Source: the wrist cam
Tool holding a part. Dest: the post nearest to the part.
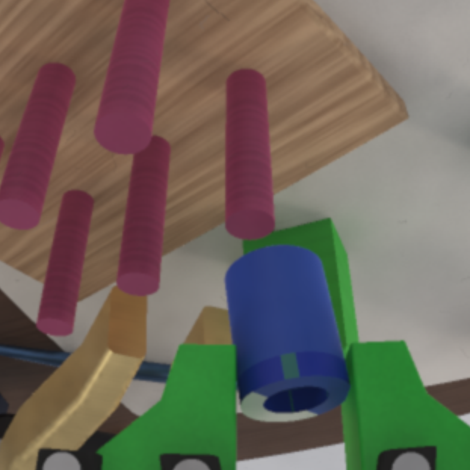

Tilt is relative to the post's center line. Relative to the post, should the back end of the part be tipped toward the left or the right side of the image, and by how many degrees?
Toward the left side, 6 degrees

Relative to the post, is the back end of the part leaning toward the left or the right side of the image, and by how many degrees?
Toward the right side, 6 degrees

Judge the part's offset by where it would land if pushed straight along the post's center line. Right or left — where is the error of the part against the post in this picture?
Right

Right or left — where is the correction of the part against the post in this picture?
Left

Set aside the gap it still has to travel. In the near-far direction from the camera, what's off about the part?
It's too far from the camera.
